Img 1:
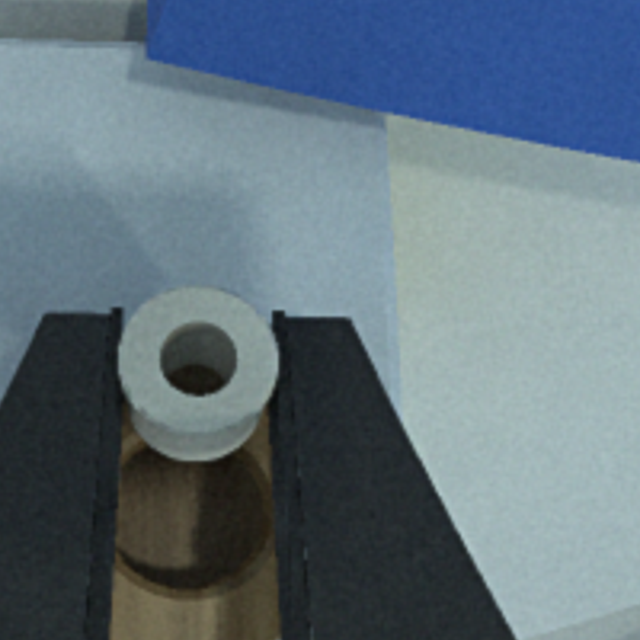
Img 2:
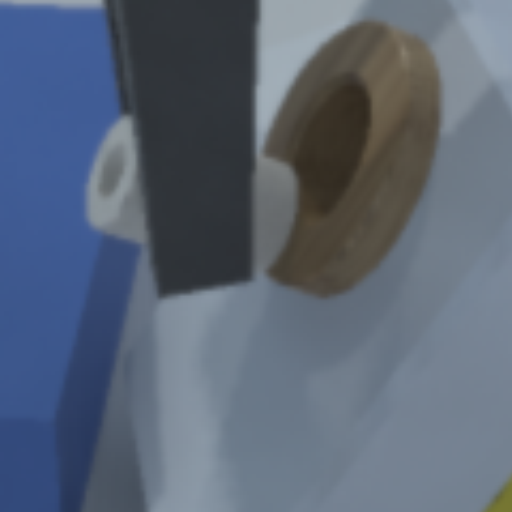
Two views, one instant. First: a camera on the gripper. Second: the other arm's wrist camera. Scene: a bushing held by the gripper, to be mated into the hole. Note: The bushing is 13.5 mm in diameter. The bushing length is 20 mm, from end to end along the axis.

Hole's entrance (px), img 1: (188, 508)
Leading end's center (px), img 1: (194, 395)
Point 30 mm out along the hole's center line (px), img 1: (201, 494)
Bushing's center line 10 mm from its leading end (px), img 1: (196, 378)
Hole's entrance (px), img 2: (323, 149)
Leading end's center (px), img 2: (266, 219)
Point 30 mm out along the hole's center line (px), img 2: (88, 56)
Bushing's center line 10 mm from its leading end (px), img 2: (190, 195)
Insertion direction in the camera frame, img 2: [0.82, 0.36, 0.45]
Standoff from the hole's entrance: 0.07 cm
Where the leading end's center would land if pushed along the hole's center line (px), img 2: (271, 221)
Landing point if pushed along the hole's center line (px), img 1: (194, 396)
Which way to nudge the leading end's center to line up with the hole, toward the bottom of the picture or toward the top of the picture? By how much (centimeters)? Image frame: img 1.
Down, 1.14 cm
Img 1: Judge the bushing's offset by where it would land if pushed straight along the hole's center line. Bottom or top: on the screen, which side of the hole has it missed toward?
top
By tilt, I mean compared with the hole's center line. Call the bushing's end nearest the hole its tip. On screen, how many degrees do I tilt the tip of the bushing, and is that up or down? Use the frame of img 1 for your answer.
2°, up
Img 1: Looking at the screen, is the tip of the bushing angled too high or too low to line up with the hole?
Too low
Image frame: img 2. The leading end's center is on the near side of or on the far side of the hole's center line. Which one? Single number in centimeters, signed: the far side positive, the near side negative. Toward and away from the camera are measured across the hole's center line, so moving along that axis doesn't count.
0.59
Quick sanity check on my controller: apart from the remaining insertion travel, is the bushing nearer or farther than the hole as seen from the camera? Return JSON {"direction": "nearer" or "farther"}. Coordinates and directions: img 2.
{"direction": "farther"}
